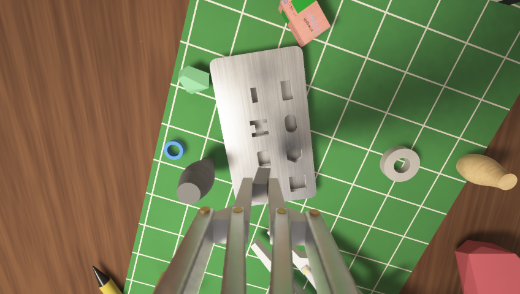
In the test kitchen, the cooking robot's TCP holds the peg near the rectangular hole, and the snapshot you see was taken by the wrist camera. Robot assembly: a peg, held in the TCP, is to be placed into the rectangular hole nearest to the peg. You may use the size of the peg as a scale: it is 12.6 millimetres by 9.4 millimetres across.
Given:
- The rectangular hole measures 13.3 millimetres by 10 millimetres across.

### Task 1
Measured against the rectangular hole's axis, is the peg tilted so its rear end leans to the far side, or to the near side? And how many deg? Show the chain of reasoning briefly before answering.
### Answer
Tip at (264, 175)
20 mm back along its center line: (260, 187)
If it were straight, that would be at (264, 187)
The difference has a component of 0.3 px to the far side
At about 1.41 px/mm, that's 0.3 / 1.41 = 0.2 mm
Its rear end leans asin(0.2 / 20) = 1° that way, so its tip points to the near side
Answer: 1° to the far side
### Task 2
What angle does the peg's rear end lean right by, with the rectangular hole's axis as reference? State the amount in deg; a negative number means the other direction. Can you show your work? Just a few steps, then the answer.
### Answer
Tip at (264, 175)
20 mm back along its center line: (260, 187)
If it were straight, that would be at (264, 187)
The difference has a component of 3.3 px left
At about 1.54 px/mm, that's 3.3 / 1.54 = 2.1 mm
Its rear end leans asin(2.1 / 20) = 6° that way, so its tip points right
Answer: -6
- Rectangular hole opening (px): (264, 158)
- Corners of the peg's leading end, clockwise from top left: (257, 167), (270, 167), (270, 184), (257, 183)
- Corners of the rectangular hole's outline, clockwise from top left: (257, 152), (268, 150), (270, 165), (259, 166)
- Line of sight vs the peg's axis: 24°
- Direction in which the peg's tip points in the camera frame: [0.12, -0.28, 0.95]
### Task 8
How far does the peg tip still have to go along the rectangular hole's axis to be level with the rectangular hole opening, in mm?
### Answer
Hard to tell at this size: roughly 22 to 45 mm. A closer look would help.
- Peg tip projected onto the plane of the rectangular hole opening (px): (263, 158)
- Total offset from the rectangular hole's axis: 0.1 mm
